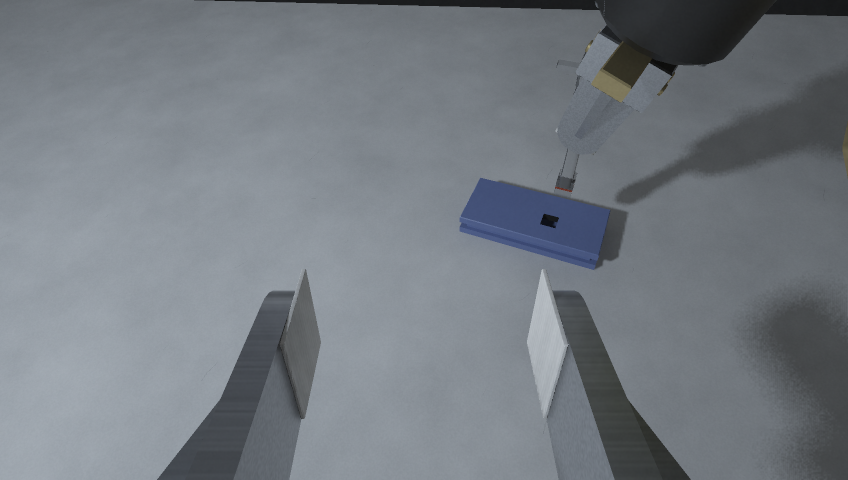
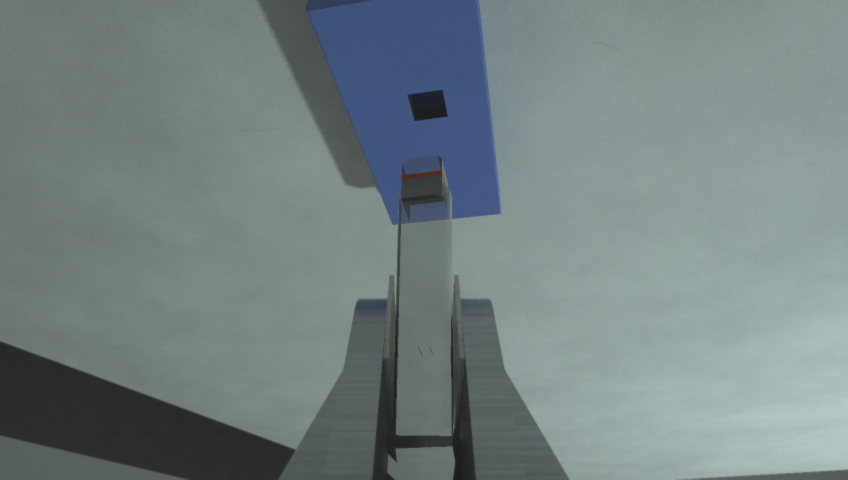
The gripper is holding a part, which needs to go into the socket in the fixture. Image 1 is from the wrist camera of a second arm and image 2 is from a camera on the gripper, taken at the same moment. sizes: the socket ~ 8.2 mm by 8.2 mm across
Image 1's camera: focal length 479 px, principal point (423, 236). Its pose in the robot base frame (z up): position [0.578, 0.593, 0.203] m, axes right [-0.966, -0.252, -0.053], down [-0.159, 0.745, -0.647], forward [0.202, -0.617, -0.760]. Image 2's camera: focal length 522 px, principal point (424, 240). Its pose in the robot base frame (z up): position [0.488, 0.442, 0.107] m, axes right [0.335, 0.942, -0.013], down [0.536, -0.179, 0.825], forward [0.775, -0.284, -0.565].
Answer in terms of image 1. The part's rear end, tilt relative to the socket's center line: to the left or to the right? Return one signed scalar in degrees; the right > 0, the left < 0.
1
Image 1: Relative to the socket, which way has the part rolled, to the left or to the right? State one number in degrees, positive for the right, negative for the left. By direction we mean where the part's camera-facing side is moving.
0
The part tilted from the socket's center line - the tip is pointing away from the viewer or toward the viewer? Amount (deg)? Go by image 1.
0 deg
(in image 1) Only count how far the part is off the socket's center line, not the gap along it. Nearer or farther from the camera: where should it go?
farther
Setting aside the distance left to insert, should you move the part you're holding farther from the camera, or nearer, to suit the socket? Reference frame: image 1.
Farther
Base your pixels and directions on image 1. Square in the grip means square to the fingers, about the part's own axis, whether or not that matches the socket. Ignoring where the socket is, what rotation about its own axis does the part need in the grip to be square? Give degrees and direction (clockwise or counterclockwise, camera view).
11° clockwise
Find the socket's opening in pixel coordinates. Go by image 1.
(549, 220)
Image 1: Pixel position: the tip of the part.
(563, 192)
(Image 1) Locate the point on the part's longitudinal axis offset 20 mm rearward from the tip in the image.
(570, 161)
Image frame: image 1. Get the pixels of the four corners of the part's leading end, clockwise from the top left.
(558, 187), (570, 190), (567, 198), (555, 194)
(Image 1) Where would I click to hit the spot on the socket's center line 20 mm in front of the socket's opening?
(555, 193)
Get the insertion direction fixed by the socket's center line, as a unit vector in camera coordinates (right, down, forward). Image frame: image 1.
[0.05, 0.65, 0.76]
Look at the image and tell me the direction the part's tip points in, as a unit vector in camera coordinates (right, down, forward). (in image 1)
[0.05, 0.64, 0.77]
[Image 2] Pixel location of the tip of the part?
(425, 166)
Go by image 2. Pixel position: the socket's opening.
(428, 105)
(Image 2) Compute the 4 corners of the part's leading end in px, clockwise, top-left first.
(408, 158), (437, 155), (442, 174), (414, 178)
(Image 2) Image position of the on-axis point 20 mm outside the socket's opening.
(427, 169)
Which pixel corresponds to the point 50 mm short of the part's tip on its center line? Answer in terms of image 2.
(423, 412)
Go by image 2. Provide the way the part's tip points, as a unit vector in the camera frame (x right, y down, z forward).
[0.01, -0.82, 0.57]
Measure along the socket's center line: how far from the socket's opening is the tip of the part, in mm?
22 mm
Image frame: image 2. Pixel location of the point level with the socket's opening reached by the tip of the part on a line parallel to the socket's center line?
(426, 93)
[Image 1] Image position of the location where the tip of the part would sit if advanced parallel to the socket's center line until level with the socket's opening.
(556, 223)
